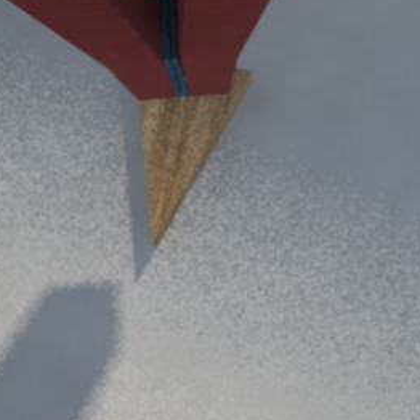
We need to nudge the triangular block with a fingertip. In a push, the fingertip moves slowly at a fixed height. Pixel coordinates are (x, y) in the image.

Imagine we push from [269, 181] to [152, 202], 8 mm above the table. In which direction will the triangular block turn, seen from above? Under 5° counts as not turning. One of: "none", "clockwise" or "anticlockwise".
clockwise
